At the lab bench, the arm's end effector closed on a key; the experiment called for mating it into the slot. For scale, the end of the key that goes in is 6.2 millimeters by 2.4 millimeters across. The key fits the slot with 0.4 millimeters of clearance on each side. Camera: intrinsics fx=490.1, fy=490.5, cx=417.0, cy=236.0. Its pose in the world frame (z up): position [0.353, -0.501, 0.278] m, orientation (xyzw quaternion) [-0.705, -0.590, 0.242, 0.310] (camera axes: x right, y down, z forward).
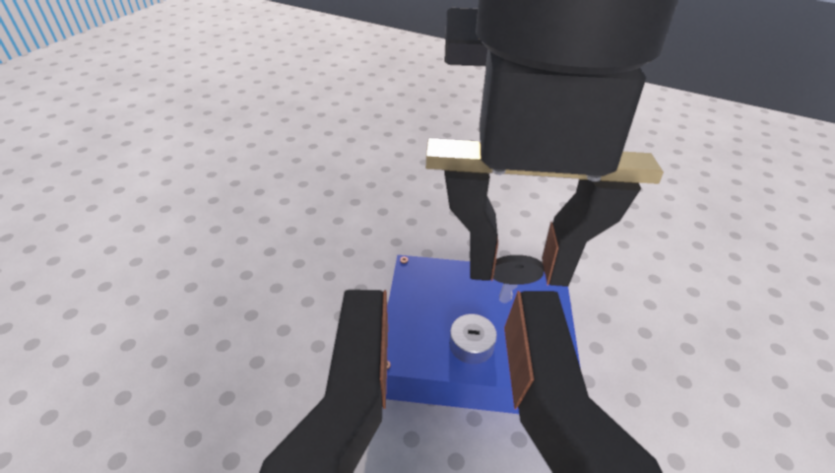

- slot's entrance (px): [473, 332]
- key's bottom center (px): [504, 300]
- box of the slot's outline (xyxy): [467, 329, 479, 335]
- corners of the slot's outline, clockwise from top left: [467, 329], [479, 330], [479, 335], [467, 334]
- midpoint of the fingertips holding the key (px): [517, 269]
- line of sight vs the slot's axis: 36°
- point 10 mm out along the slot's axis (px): [475, 321]
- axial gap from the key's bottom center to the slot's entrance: 29.7 mm
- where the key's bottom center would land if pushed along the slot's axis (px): [496, 333]
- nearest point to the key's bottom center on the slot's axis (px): [479, 299]
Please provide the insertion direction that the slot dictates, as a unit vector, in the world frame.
[0.00, 0.00, -1.00]
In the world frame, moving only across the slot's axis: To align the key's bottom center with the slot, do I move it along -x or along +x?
-x
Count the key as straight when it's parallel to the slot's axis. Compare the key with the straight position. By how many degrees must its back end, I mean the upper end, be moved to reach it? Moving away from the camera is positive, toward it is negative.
+16°
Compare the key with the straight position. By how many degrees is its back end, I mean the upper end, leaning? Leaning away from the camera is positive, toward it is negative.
-16°
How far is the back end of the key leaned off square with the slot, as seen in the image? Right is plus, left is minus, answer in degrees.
3°
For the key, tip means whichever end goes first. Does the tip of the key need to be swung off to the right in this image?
Yes.
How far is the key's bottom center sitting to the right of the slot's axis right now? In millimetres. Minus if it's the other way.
12.6
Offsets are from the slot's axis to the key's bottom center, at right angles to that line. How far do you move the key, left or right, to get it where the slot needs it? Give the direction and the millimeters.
12.6 mm left
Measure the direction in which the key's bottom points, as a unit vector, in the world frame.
[-0.27, 0.07, -0.96]
